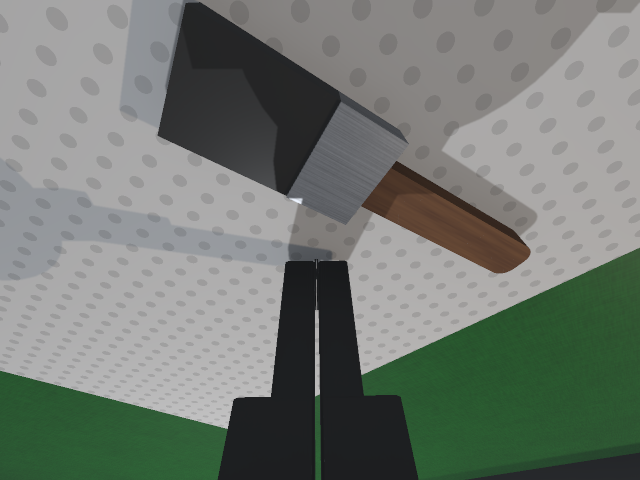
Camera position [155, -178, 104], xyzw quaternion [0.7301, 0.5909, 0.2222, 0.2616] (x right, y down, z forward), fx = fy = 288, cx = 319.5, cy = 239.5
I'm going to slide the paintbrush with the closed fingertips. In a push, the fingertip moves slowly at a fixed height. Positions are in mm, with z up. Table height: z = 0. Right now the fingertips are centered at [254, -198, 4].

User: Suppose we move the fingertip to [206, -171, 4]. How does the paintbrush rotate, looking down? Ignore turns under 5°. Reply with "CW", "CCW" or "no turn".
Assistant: no turn

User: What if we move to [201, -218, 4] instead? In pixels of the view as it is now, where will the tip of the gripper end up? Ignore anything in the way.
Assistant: [237, 178]

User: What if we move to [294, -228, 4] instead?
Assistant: [281, 321]

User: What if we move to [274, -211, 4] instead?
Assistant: [301, 295]

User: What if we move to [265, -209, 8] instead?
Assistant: [301, 290]

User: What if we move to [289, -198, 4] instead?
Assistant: [329, 309]
